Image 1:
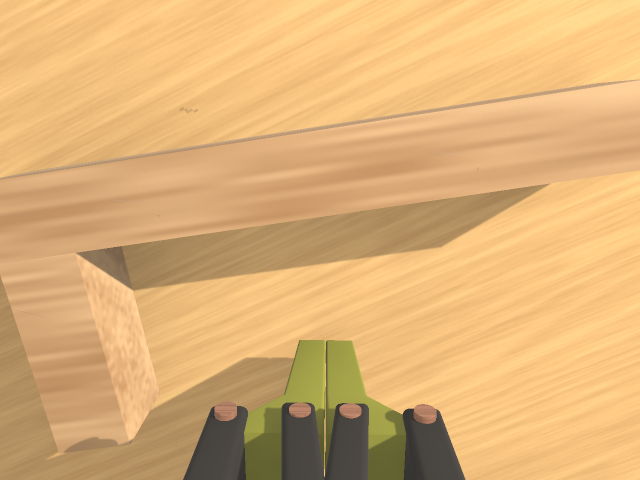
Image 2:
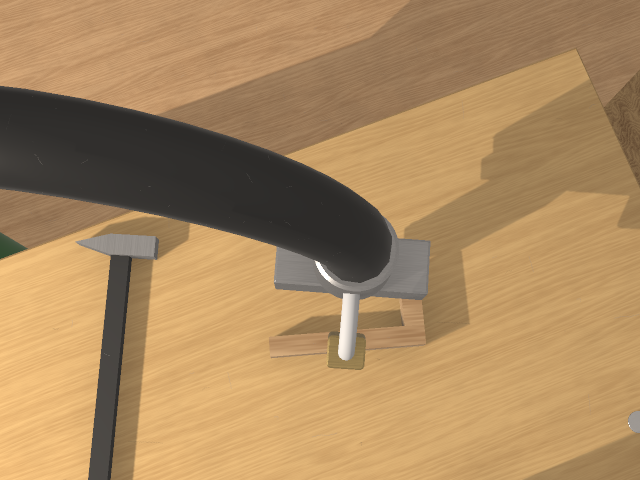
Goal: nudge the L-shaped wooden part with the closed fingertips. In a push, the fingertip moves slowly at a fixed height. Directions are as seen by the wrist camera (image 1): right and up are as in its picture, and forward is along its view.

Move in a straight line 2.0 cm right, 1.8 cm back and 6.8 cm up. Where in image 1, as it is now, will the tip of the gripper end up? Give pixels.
[406, 113]

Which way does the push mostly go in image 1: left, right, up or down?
up

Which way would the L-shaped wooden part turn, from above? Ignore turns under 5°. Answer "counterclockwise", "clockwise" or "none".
counterclockwise

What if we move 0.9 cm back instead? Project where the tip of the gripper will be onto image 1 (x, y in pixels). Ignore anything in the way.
[325, 379]

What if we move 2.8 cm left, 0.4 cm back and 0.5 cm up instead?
[224, 355]

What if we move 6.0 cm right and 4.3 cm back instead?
[635, 427]

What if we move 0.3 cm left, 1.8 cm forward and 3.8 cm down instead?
[316, 477]
